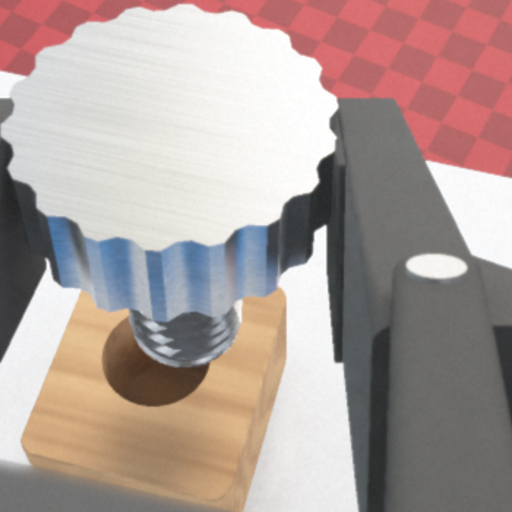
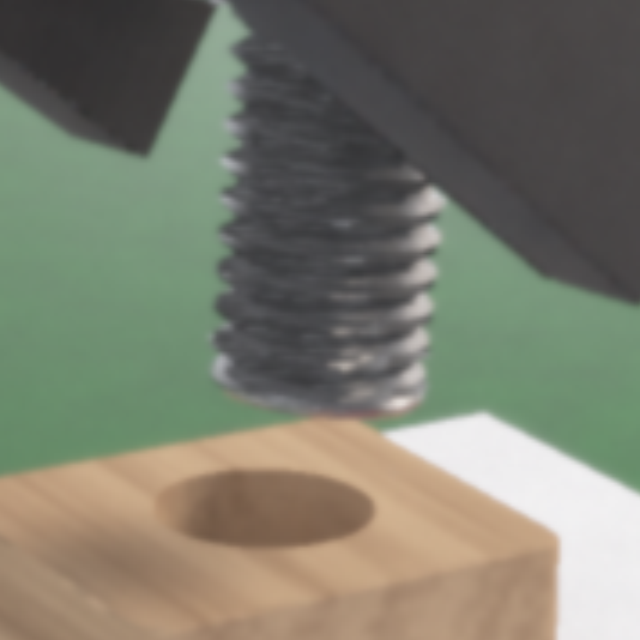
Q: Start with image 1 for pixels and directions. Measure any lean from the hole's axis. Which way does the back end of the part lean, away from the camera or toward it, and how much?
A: Away from the camera, 5 degrees.
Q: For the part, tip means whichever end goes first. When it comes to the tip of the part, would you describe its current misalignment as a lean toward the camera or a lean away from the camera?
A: Toward
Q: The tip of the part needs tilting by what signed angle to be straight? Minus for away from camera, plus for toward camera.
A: -5°
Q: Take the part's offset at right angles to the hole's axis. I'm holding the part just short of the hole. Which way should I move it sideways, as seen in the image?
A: Left.
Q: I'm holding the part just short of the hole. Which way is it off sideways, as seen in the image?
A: Right.
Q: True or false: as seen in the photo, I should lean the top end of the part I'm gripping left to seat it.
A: True
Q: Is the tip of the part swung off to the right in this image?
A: No.
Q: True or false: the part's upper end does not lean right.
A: false
